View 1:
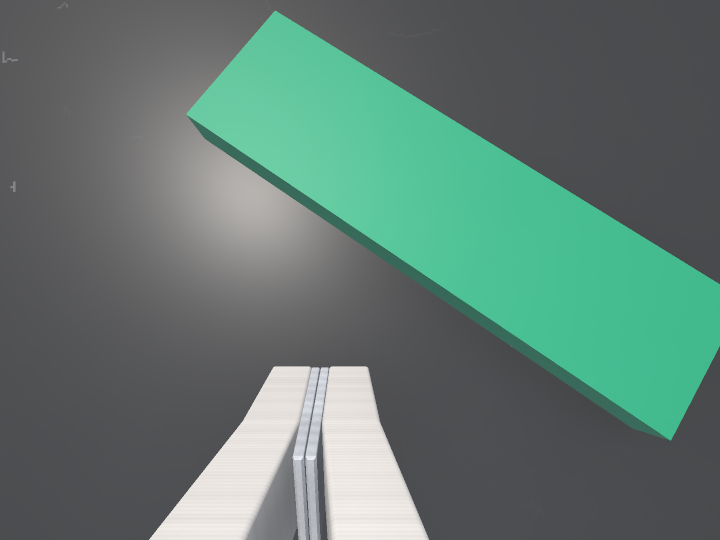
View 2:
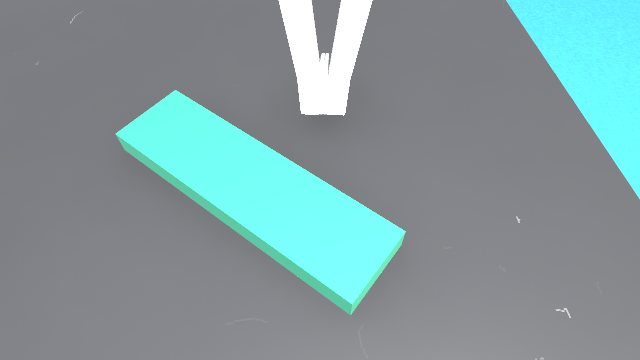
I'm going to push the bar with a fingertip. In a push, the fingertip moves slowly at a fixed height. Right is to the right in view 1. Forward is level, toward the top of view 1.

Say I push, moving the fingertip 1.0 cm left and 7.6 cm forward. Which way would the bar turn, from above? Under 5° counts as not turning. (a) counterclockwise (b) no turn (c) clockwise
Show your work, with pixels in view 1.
The push goes from [321, 404] to [293, 133].
In view 1, it goes mostly up.
The center of mass is at [446, 210].
The push's line passes left of the center of mass.
Pushing up, left of the center of mass, turns it clockwise.
Answer: c

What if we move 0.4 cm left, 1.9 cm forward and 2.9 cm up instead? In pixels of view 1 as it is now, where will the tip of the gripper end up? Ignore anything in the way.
[290, 323]
